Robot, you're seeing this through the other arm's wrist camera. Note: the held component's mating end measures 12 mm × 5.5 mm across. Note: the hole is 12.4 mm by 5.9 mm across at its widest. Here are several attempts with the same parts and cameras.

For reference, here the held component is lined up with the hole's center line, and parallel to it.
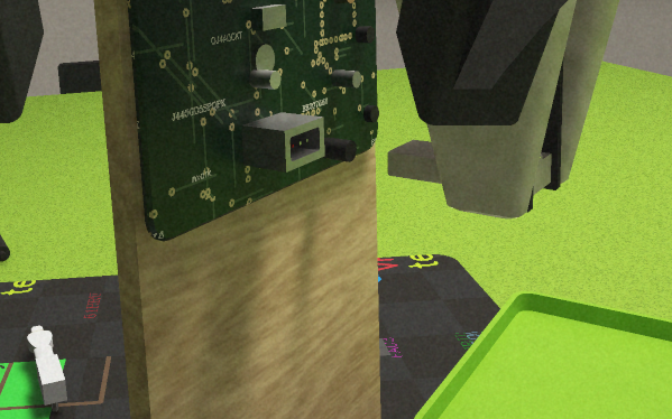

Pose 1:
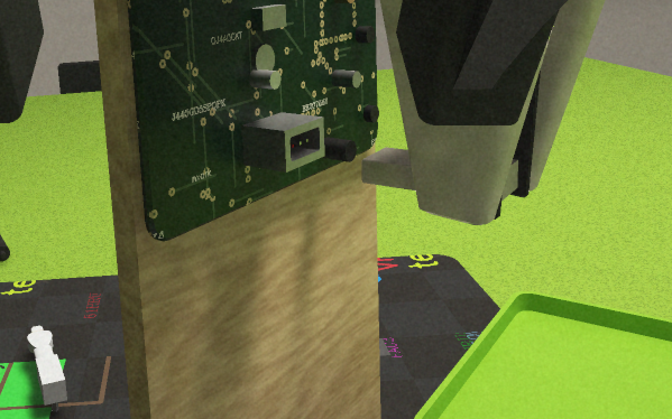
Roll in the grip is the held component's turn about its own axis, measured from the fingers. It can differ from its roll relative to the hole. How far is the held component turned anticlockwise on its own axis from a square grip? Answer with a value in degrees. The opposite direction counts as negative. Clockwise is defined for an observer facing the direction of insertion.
0
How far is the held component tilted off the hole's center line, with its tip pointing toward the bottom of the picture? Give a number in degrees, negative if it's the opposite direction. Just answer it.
1
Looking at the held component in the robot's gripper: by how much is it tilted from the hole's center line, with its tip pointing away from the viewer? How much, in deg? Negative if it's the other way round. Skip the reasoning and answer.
-3
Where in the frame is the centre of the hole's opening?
(305, 143)
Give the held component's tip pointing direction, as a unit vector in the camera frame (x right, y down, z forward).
[-0.77, -0.07, 0.63]
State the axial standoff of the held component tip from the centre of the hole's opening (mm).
18.2 mm

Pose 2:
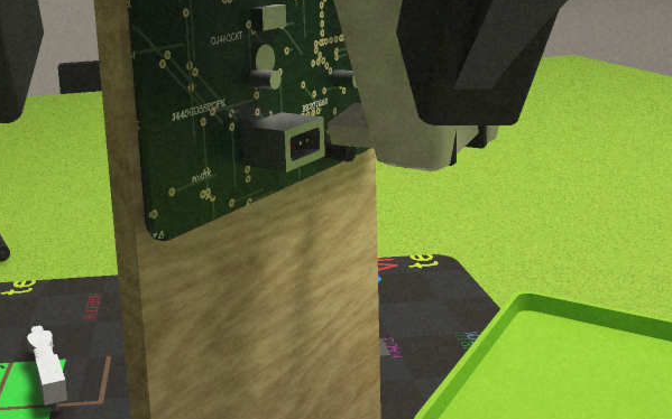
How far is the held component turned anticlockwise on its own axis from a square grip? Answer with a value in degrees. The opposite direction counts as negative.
13
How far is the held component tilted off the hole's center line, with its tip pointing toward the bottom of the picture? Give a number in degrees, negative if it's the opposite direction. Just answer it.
1
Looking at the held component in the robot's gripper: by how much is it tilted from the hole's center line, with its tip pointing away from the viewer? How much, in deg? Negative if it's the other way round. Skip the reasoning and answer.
3
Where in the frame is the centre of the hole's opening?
(305, 143)
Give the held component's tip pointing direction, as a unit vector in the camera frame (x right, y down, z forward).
[-0.70, -0.05, 0.71]
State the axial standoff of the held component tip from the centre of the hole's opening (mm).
9.8 mm

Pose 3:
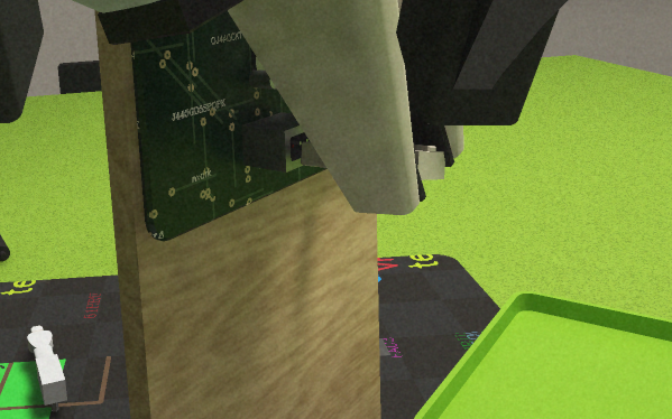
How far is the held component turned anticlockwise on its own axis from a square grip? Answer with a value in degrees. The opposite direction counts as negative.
-30
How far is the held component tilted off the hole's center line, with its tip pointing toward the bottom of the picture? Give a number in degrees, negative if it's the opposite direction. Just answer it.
2
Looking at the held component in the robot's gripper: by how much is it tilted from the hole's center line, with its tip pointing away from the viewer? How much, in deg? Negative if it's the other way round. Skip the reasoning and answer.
0
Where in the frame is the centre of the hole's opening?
(305, 143)
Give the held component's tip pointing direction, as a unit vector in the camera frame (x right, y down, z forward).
[-0.75, -0.05, 0.66]
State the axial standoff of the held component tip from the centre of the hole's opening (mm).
2.9 mm

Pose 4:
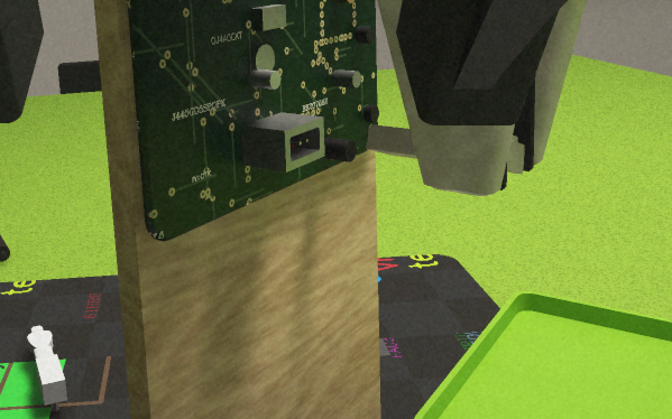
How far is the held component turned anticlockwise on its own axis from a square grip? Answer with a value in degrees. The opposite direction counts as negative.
-20
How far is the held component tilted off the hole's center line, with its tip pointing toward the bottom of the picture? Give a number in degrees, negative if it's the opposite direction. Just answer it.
0
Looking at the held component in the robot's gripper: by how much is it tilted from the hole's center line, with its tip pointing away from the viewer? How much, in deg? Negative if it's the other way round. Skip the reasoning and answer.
0
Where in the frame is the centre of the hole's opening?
(305, 143)
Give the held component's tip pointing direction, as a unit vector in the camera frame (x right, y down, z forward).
[-0.74, -0.08, 0.67]
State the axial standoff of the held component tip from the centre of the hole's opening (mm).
19.4 mm

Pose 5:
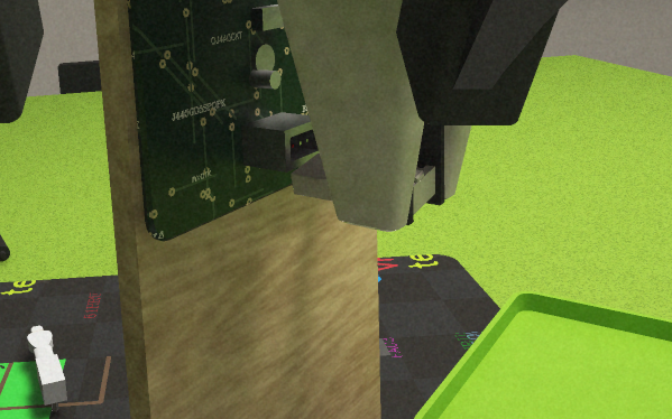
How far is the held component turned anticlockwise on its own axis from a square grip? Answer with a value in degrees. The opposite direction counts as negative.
10
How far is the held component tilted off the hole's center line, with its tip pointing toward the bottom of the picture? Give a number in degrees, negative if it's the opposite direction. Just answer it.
0
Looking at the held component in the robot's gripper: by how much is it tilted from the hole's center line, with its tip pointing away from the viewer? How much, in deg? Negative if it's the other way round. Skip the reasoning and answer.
0
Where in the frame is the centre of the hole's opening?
(305, 143)
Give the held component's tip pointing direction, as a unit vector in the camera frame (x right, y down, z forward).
[-0.74, -0.08, 0.67]
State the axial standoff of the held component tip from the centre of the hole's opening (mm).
2.5 mm

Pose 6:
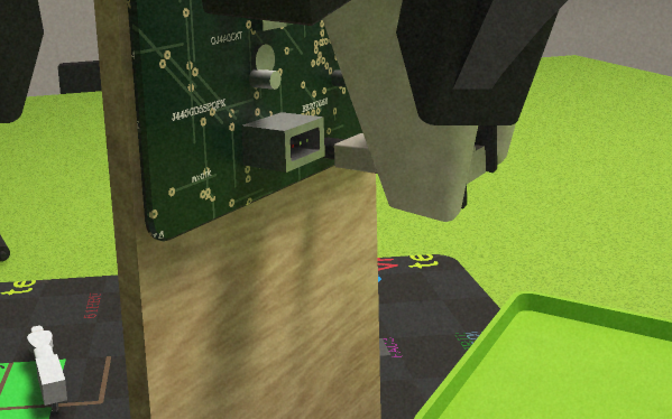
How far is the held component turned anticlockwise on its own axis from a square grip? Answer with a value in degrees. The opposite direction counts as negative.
-14
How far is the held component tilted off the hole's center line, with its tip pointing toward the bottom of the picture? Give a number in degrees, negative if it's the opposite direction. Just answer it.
0
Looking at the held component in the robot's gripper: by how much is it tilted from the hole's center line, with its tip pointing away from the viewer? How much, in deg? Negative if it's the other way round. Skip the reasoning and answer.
0
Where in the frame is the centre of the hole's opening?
(305, 143)
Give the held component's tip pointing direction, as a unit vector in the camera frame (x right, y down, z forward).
[-0.74, -0.08, 0.67]
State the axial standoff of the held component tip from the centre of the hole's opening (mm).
11.6 mm

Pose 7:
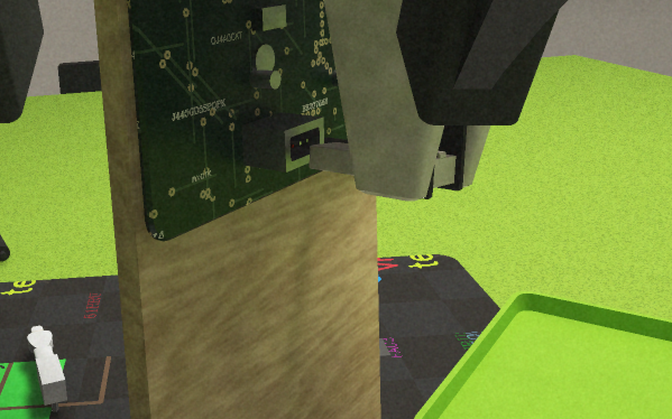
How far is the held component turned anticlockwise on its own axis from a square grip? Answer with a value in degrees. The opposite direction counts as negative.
0
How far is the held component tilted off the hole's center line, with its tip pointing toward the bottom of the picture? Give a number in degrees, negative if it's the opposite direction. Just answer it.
0
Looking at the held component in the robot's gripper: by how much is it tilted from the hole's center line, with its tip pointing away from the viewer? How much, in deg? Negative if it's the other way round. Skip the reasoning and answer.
-1
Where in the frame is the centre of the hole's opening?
(305, 143)
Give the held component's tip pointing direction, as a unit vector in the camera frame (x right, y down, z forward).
[-0.75, -0.08, 0.65]
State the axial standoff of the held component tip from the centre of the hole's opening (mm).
5.0 mm
